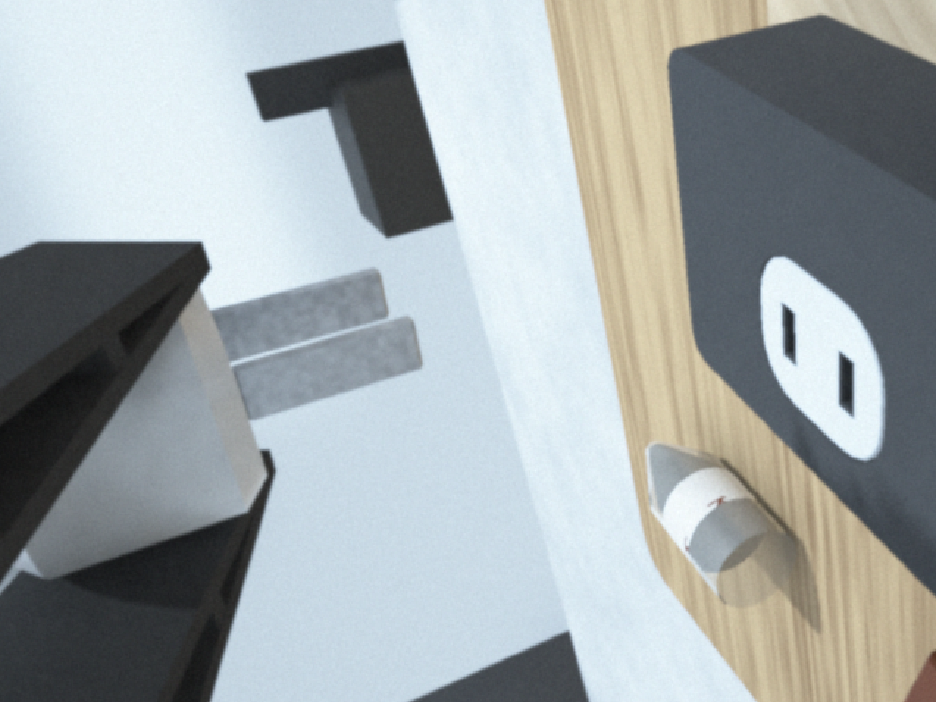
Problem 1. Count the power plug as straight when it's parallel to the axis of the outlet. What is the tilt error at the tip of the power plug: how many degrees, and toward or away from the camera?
4° away from the camera

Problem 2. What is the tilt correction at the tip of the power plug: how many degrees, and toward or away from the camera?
4° toward the camera

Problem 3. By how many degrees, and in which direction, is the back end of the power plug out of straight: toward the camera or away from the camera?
4°, toward the camera

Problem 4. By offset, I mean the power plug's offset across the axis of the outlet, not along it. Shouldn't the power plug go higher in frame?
No

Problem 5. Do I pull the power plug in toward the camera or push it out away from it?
Pull it in toward the camera, 12 mm.

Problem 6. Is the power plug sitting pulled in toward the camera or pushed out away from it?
Pushed out away from the camera, 12 mm.
